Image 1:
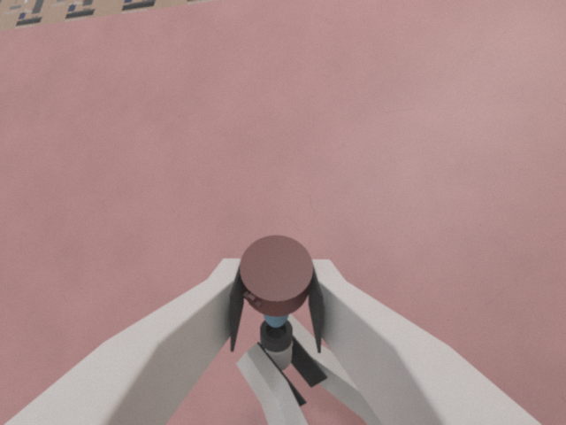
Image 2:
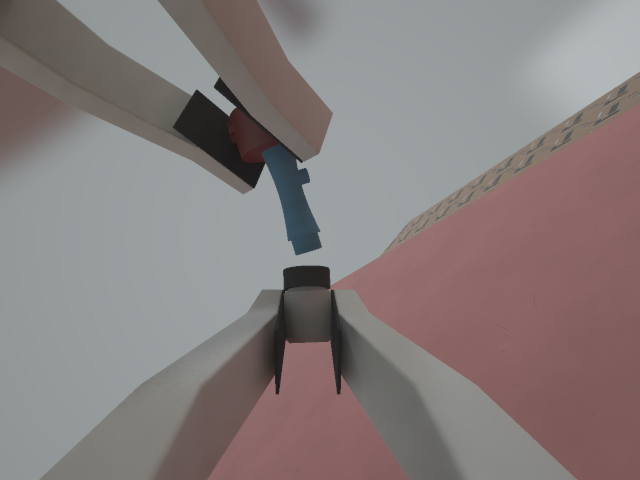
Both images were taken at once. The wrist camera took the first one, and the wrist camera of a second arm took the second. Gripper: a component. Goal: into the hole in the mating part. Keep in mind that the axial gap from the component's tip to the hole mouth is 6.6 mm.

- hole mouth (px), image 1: (276, 329)
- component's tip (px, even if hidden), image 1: (275, 317)
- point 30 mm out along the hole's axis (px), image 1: (276, 284)
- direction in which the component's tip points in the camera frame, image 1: [0.01, 0.59, 0.81]
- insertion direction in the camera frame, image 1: [0.00, 0.84, 0.55]
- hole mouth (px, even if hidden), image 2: (306, 269)
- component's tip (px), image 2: (308, 251)
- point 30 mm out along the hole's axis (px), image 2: (303, 187)
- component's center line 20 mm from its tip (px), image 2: (292, 196)
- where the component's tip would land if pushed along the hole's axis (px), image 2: (309, 270)
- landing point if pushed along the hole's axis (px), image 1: (275, 326)
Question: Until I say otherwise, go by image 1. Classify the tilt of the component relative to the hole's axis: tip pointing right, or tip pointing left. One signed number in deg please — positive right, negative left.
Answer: 0
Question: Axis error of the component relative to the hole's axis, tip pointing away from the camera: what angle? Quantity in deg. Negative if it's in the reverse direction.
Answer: 20
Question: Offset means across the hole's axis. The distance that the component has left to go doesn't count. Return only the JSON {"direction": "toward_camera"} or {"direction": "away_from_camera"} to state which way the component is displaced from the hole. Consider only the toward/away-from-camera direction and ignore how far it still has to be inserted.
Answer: {"direction": "away_from_camera"}
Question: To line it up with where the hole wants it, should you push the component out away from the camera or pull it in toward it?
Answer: Pull in
